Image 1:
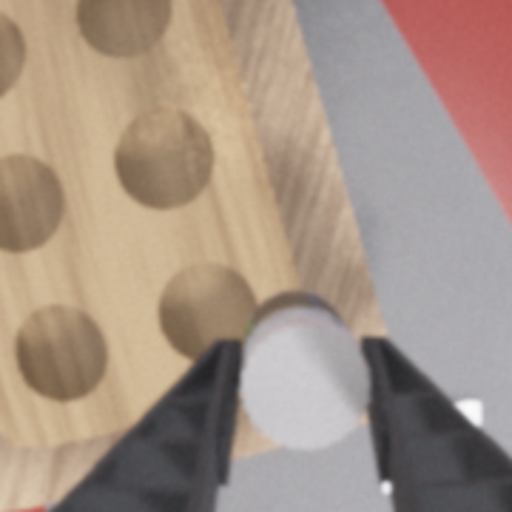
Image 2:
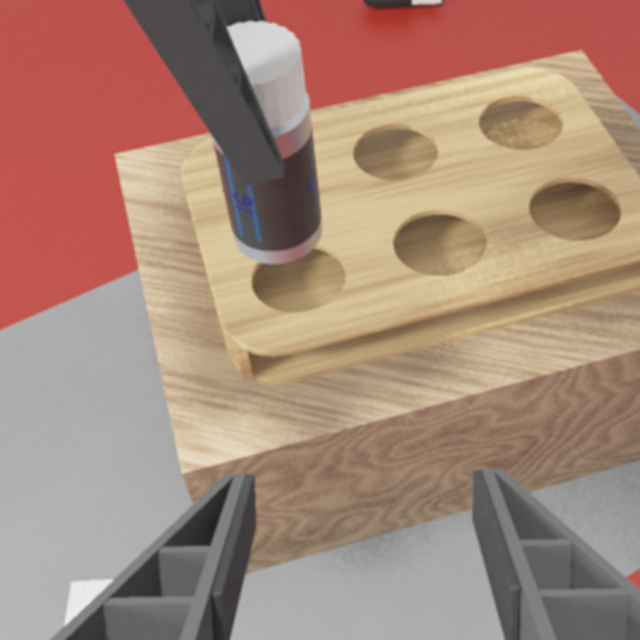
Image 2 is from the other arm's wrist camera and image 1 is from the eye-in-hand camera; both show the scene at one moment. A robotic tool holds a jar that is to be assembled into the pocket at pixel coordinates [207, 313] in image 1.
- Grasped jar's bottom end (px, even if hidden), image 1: (294, 337)
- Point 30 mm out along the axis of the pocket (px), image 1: (194, 328)
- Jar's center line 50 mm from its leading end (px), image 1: (304, 381)
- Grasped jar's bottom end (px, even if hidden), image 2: (278, 235)
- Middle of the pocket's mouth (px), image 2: (298, 276)
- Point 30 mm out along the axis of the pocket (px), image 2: (287, 202)
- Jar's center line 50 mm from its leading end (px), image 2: (252, 74)
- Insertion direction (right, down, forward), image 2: [0.05, 0.64, 0.77]
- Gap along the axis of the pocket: 41.3 mm
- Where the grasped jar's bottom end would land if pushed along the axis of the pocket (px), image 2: (295, 339)
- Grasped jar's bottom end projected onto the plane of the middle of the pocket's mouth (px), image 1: (295, 314)
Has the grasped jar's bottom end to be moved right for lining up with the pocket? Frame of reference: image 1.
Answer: No
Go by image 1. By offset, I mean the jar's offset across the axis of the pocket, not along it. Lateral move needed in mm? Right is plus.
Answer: -24.2 mm
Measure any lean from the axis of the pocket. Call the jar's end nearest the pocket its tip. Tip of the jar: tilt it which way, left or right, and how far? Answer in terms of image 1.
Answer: 2° to the right
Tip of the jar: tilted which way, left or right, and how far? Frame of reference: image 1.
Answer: 2° to the left
